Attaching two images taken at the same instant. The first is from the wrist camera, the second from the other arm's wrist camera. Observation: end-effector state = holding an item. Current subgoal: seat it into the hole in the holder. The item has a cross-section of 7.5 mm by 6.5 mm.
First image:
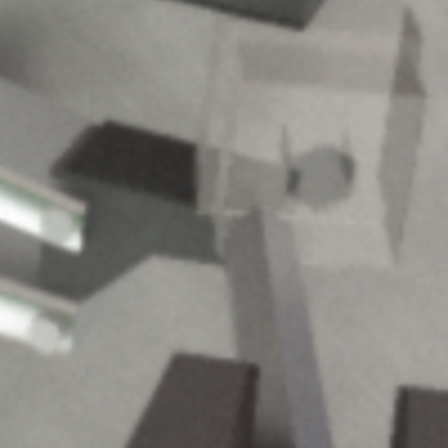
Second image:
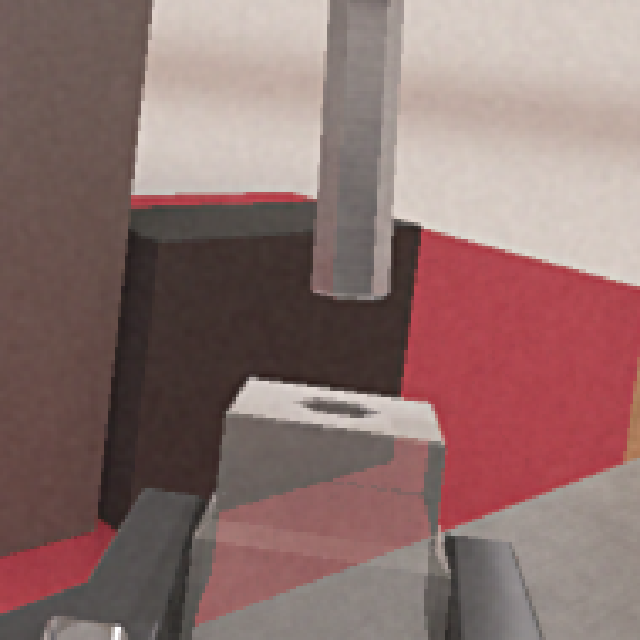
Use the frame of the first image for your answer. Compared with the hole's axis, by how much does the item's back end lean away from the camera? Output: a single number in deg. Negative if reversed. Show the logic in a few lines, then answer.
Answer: If it were straight, the item would be seen about 33° from end-on
It's seen about 30° from end-on
Its back end leans 33 - 30 = 3° towards the camera, so its tip points away from the camera
Answer: -3

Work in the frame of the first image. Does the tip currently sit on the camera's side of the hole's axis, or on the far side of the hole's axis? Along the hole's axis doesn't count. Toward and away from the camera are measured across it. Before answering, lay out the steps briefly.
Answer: The first image: tip at (257, 238), hole at (321, 179)
The second image: tip at (349, 295), hole at (337, 407)
Let g be the gap along the axis, d the offset away from the first image's camera, and s the offset to the right in the first image
s ≈ -7.5 mm
In the first image it looks 4.1 mm out along the axis: 0.52 g + 0.85 d + 0.04 s = 4.1
In the second image it looks 10.6 mm out along the axis: 0.98 g + 0.06 d + 0.18 s = 10.6
Solving: g = 12.3 mm, d = -2.4 mm
Answer: camera's side

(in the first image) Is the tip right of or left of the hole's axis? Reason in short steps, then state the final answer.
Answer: Tip at (257, 238), hole at (321, 179)
Gap along the axis ≈ 12.3 mm
Pushed straight in, it lands at (248, 173)
Its miss has a component of 70.5 px left
Scale that way ≈ 9.41 px/mm
Offset = 70.5 / 9.41 = 7.5 mm
Answer: left

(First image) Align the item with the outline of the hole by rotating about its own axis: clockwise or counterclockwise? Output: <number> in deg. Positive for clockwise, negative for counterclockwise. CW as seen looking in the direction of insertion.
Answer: 4
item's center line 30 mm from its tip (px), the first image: (284, 438)
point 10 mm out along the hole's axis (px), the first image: (333, 231)
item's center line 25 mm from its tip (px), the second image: (364, 40)
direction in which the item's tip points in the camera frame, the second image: [-0.06, 1.00, -0.07]
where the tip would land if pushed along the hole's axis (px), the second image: (335, 423)
